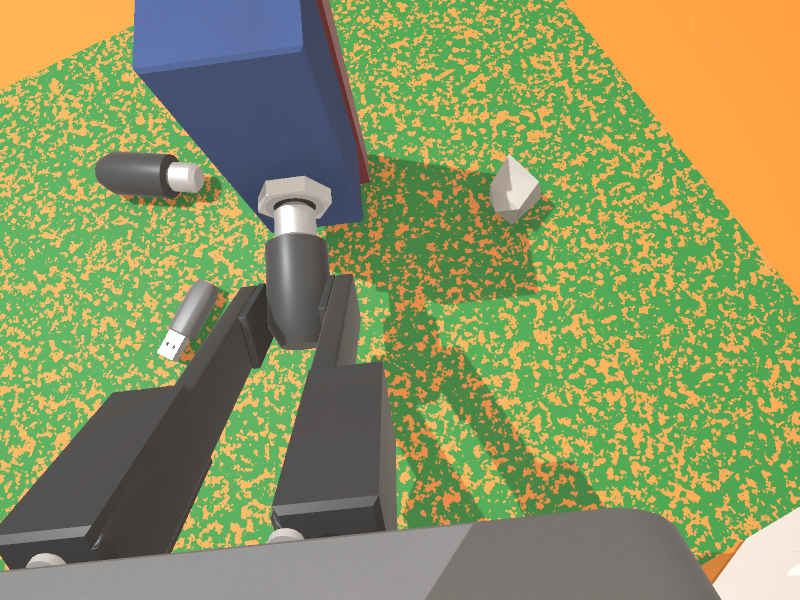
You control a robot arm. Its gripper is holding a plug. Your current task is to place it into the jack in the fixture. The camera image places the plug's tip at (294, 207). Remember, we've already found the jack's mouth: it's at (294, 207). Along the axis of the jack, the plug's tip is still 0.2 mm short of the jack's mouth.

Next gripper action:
It's lined up and straight, so guide it straight in.
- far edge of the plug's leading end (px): (294, 213)
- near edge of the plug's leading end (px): (294, 201)
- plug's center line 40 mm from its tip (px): (300, 320)
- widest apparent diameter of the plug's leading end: 29 px
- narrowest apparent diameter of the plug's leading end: 12 px
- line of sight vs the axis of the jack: 64.5 degrees
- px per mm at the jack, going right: 2.9
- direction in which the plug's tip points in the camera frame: [-0.10, -0.96, 0.25]
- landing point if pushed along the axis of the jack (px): (294, 207)
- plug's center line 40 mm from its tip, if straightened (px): (301, 320)
